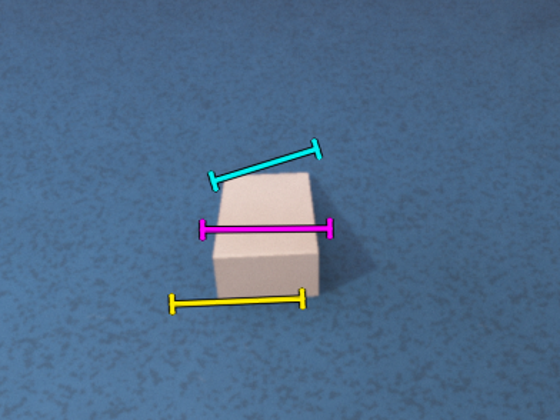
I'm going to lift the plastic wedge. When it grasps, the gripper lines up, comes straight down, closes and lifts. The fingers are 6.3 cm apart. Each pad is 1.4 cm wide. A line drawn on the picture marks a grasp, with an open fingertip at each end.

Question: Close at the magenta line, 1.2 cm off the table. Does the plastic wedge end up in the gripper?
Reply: Yes.
